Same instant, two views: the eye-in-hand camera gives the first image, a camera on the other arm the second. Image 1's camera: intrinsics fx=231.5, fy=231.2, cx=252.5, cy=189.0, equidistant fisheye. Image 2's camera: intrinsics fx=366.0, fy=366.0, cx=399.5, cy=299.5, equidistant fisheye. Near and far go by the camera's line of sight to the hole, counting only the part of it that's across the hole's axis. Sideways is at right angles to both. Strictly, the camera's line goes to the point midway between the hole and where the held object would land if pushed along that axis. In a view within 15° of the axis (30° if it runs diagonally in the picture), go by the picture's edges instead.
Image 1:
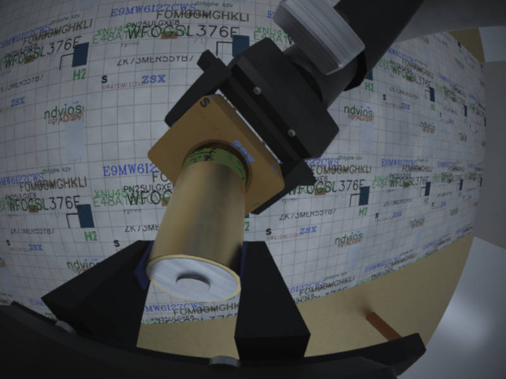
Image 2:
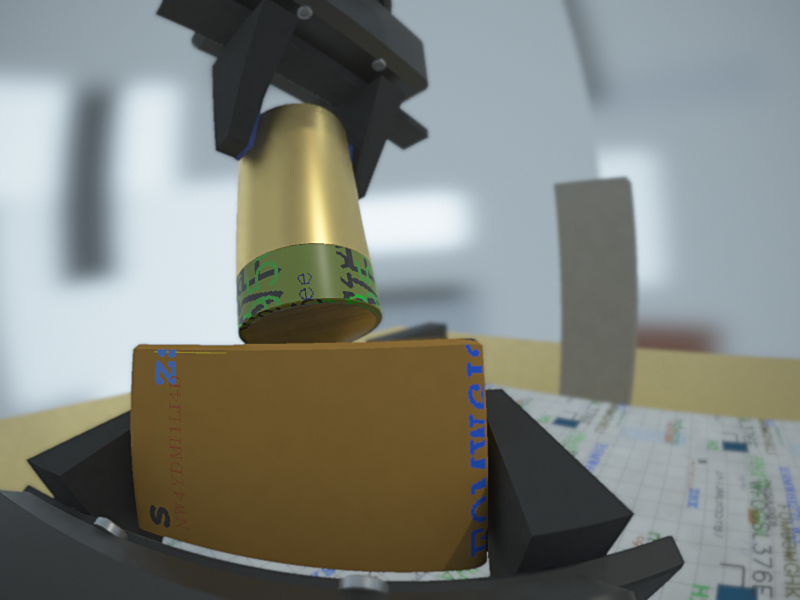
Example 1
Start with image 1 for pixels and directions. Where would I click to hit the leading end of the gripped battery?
[213, 175]
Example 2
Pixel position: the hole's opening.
[216, 174]
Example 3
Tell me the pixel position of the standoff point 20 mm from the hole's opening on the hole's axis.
[209, 190]
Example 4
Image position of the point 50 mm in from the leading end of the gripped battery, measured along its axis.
[197, 256]
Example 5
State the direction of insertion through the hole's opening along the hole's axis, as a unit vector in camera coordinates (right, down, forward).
[0.02, -0.43, 0.90]
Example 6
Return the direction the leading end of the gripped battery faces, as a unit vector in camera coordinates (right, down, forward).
[-0.01, -0.63, 0.78]
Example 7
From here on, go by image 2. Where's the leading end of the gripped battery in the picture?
[311, 331]
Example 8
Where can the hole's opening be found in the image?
[306, 358]
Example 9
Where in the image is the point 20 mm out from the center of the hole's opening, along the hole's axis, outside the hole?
[308, 273]
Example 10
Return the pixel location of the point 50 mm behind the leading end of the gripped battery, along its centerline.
[294, 169]
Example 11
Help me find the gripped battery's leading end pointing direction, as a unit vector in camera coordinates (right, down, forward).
[0.21, 0.90, -0.38]
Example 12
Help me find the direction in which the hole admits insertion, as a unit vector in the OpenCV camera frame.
[0.03, 0.97, -0.24]
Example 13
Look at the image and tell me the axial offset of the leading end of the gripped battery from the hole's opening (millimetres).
6 mm
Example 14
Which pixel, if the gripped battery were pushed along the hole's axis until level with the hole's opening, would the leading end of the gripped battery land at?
[310, 357]
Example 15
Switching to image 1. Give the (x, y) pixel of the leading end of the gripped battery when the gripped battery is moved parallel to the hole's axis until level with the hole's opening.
[215, 171]
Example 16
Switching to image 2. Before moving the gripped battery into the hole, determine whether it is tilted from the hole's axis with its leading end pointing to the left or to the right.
right
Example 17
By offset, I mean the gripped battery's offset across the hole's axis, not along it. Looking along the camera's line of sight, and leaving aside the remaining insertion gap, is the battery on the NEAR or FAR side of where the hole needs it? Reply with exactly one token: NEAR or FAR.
NEAR
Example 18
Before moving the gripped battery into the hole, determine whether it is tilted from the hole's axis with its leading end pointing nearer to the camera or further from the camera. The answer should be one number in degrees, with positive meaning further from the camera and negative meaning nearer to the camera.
-11
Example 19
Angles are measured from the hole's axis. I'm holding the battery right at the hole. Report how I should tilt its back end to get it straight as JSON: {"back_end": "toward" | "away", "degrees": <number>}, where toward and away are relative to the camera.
{"back_end": "toward", "degrees": 11}
